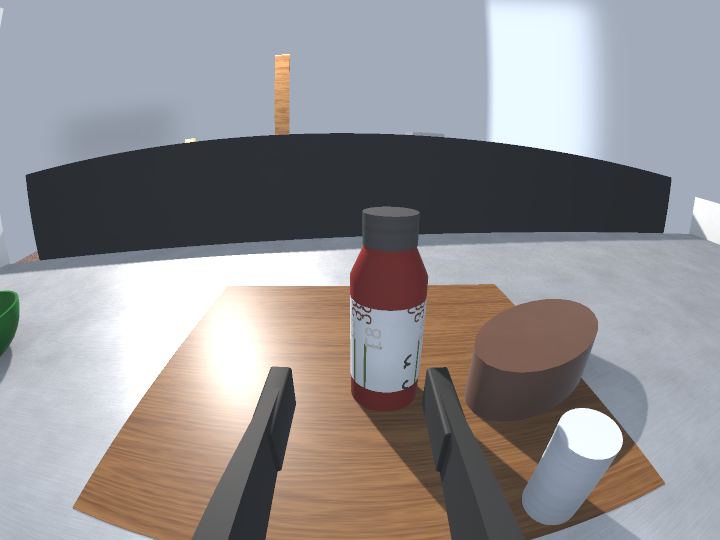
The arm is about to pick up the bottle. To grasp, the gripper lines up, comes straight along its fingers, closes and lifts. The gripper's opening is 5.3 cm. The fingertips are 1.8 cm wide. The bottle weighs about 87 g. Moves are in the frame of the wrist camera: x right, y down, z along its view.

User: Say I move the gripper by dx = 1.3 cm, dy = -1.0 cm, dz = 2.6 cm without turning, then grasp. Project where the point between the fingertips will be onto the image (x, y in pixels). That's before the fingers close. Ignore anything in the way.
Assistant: (386, 349)

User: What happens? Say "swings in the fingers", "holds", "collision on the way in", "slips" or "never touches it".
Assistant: never touches it

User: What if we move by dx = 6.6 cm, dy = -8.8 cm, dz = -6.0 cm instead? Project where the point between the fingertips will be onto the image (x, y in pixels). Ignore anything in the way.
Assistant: (599, 125)

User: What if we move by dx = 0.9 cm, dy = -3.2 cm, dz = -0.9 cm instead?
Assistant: (383, 313)

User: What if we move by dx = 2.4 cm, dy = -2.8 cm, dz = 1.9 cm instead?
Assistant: (412, 314)

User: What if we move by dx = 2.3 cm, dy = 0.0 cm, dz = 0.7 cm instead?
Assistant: (413, 382)

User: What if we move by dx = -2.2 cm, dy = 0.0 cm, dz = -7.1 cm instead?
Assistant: (258, 491)

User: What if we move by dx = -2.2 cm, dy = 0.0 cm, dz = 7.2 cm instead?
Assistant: (323, 347)
